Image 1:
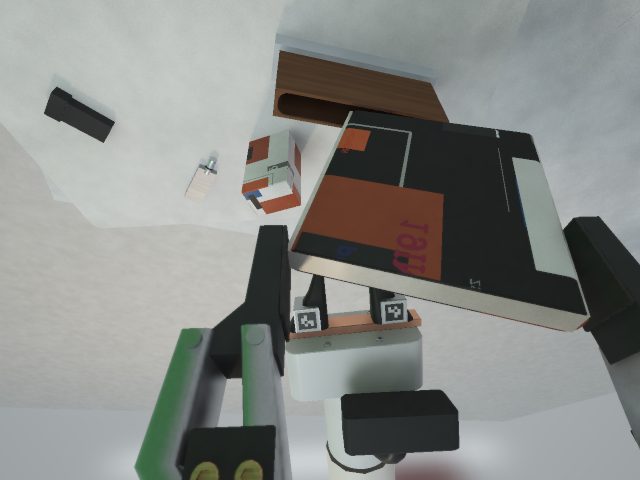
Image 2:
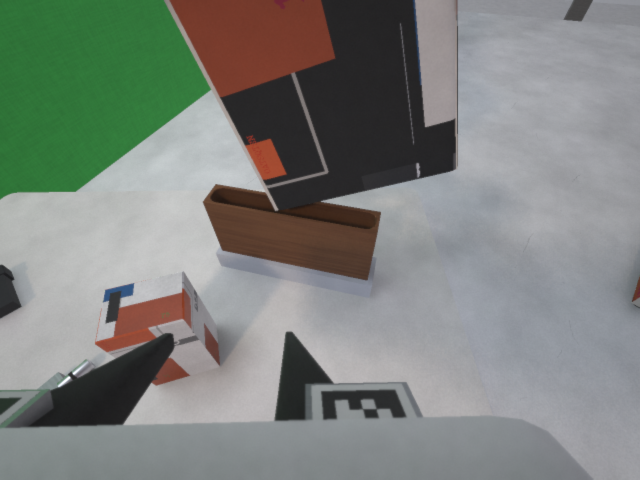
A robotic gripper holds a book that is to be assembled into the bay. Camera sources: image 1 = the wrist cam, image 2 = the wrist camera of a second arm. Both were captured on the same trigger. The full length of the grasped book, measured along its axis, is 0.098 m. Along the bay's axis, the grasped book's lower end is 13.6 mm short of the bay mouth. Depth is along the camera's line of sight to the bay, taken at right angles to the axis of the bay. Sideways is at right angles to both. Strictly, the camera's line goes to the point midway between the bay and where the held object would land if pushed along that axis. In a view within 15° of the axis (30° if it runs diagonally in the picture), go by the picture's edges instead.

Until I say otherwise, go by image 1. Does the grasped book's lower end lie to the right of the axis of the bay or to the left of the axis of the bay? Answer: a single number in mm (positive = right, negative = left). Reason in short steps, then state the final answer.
Leading end at [435, 131], bay at [362, 118]
Gap along the axis ≈ 13.6 mm
Pushed straight in, it lands at [429, 115]
Its miss has a component of 64.7 px right
Scale that way ≈ 2.04 px/mm
Offset = 64.7 / 2.04 = 31.7 mm
Final answer: 31.7
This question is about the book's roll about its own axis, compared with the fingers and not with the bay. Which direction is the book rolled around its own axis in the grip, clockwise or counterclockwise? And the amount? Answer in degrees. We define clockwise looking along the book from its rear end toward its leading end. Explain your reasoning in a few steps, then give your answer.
Across its leading end, its midline runs from [350, 119] to [529, 144]
Square in the fingers, that would run from [350, 120] to [530, 143]
So it's rolled about 1° clockwise
Final answer: Clockwise, 1 degree
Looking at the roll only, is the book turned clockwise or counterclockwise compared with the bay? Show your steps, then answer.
Across its leading end, its midline runs from [350, 119] to [529, 144]
Matched to the bay, that would run from [353, 101] to [518, 161]
So it's rolled about 13° counterclockwise
Final answer: Counterclockwise
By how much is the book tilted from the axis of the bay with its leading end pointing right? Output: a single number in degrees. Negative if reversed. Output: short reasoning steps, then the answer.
Leading end at [435, 131]
50 mm back along its center line: [431, 192]
If it were straight, that would be at [467, 204]
The difference has a component of 31.9 px left
At about 2.71 px/mm, that's 31.9 / 2.71 = 11.8 mm
Its rear end leans asin(11.8 / 50) = 14° that way, so its leading end points right
Final answer: 14
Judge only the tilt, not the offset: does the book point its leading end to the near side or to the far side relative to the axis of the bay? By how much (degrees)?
Far side, 12 degrees
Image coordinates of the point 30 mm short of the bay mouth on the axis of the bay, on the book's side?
[370, 155]
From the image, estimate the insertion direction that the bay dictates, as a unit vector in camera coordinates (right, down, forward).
[-0.03, -0.79, 0.62]
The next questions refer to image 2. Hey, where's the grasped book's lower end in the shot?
[360, 185]
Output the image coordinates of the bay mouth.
[290, 206]
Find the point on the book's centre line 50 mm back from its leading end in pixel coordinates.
[331, 77]
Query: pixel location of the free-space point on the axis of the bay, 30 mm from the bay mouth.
[285, 156]
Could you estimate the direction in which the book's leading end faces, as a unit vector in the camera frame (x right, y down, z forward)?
[0.30, 0.69, 0.66]
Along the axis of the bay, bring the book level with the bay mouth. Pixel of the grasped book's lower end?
[357, 206]
